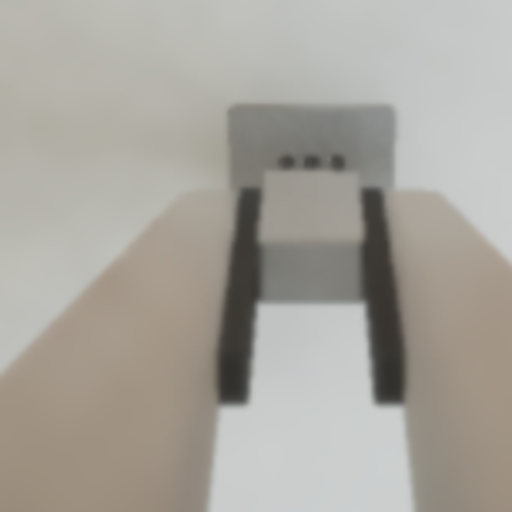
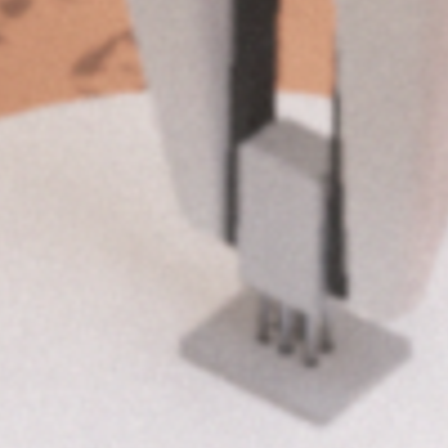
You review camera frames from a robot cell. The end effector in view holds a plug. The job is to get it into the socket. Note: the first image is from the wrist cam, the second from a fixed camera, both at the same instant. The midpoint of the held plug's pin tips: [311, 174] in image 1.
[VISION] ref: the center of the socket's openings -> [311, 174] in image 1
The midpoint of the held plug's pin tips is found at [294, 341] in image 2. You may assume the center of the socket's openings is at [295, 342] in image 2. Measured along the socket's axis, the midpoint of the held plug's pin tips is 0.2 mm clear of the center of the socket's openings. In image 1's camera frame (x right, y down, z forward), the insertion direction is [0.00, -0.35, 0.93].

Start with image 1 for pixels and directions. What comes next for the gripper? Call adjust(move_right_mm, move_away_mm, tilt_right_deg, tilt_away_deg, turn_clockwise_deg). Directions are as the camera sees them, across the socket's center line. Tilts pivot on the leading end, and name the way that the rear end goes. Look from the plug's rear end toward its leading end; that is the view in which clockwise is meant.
adjust(0.1, 0.0, 0, 0, 0)
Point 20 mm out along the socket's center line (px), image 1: [311, 266]
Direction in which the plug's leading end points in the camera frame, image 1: [0.00, -0.35, 0.94]
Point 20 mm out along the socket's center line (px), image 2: [302, 158]
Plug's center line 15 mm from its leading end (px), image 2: [300, 203]
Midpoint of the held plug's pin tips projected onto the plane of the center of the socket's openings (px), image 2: [294, 342]
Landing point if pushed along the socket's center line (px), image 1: [311, 174]
